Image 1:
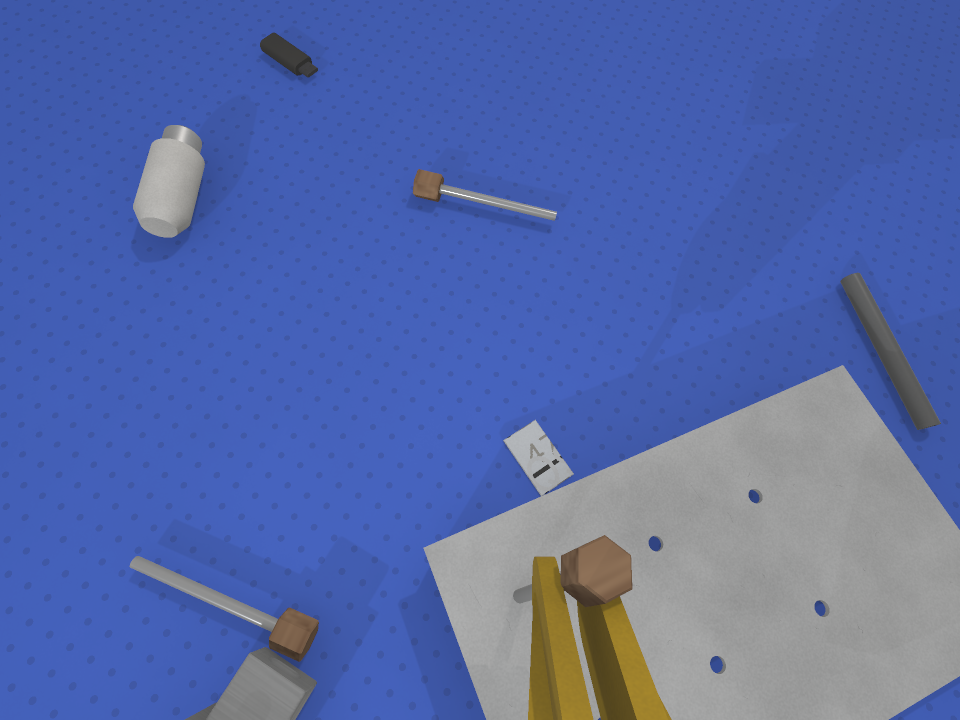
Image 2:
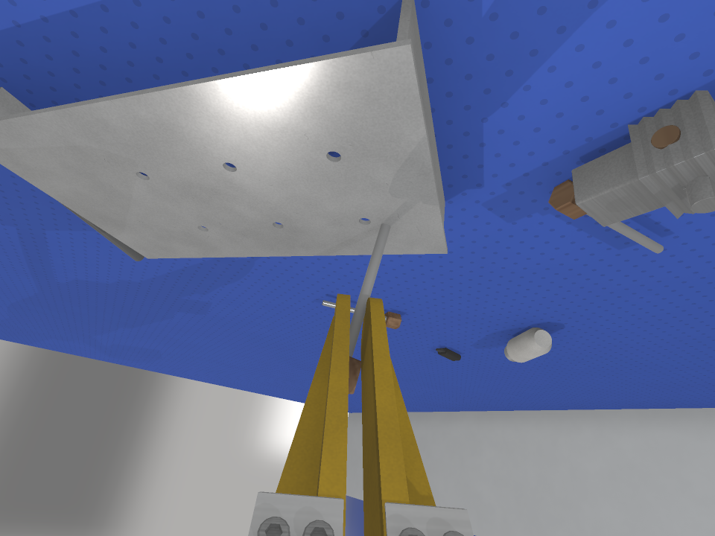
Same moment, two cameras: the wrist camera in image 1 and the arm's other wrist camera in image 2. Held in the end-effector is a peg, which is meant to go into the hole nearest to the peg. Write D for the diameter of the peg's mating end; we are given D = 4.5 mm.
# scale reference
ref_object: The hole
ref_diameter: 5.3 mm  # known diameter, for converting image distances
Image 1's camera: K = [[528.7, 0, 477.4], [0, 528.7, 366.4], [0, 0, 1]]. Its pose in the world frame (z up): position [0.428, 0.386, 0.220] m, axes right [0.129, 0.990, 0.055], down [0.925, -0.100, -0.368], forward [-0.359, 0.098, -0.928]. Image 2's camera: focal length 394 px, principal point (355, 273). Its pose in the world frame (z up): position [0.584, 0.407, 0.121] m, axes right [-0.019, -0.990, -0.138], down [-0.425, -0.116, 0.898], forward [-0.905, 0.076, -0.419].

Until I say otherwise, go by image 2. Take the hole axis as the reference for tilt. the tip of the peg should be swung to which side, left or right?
left
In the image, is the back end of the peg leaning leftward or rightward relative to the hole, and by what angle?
Leftward, 9°
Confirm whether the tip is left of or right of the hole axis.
Right
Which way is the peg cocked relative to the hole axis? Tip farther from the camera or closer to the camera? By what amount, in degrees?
6° closer
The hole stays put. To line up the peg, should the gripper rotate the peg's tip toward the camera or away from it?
Rotate the tip 6° away from the camera.
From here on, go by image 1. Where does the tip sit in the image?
(519, 596)
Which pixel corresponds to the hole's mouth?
(547, 595)
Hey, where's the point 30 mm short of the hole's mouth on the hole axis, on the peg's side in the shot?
(565, 598)
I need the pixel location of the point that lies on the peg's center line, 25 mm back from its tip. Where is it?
(541, 588)
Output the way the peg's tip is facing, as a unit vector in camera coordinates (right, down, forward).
[-0.19, 0.46, 0.87]
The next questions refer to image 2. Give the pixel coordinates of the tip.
(385, 226)
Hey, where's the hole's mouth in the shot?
(364, 221)
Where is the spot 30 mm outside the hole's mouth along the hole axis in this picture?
(355, 283)
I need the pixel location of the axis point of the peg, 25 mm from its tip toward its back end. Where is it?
(370, 277)
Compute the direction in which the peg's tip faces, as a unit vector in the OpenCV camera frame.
[0.29, -0.90, 0.32]
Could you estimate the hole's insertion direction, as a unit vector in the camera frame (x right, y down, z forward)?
[0.14, -0.90, 0.42]
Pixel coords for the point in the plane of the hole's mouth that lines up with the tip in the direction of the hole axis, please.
(385, 225)
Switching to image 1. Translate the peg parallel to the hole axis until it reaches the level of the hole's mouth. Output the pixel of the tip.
(519, 596)
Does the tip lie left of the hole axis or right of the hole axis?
Left
